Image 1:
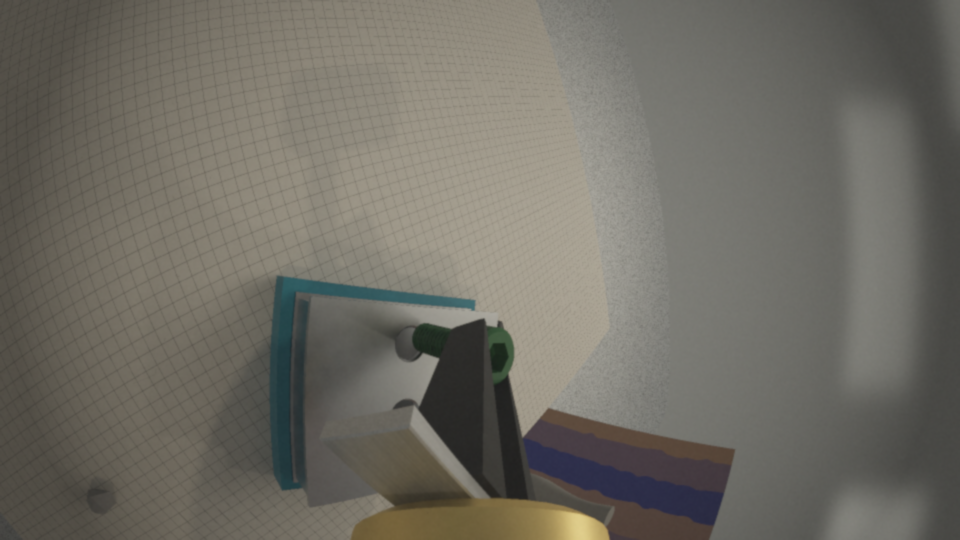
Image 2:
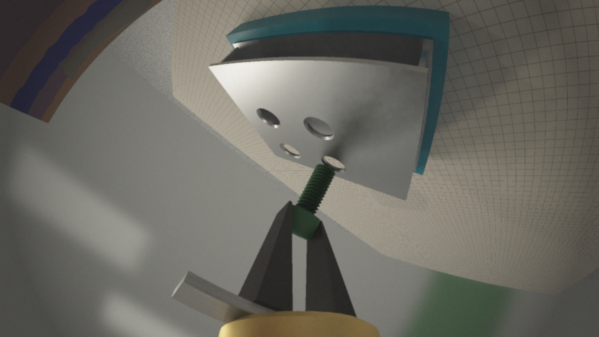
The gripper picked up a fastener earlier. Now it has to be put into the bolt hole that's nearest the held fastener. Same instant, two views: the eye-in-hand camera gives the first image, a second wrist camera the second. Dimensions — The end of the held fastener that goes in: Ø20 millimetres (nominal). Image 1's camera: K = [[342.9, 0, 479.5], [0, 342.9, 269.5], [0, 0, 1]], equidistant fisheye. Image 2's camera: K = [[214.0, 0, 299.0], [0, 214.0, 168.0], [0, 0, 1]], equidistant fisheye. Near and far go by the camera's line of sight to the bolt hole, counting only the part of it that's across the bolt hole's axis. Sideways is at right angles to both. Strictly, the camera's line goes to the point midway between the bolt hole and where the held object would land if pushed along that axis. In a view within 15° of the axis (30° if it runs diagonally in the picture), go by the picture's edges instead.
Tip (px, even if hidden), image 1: x=424, y=337
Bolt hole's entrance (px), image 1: x=410, y=344
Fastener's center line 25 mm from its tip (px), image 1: x=448, y=344
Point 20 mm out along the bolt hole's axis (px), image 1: x=430, y=350
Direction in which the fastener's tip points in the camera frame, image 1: [-0.69, -0.01, 0.72]
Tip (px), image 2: x=326, y=169
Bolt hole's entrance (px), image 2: x=333, y=164
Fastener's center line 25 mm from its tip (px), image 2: x=314, y=193
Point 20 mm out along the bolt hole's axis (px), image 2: x=323, y=183
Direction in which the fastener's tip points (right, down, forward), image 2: [0.46, -0.83, 0.33]
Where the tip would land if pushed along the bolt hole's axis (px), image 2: x=328, y=165
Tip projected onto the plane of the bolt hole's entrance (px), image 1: x=419, y=336
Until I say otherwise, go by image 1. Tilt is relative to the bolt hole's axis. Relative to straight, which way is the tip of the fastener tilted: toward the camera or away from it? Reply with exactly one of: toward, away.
away
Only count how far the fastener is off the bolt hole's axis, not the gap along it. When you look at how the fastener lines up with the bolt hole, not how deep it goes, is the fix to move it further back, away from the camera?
No
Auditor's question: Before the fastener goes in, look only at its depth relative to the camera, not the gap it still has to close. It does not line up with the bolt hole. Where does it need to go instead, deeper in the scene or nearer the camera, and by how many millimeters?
Nearer the camera, 5.1 mm
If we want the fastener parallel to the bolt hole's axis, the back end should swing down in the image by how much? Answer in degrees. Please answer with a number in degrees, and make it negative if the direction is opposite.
-0.5
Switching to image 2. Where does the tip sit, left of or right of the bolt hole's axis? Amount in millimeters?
Left, 3.6 mm
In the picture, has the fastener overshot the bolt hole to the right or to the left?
It has overshot to the left.
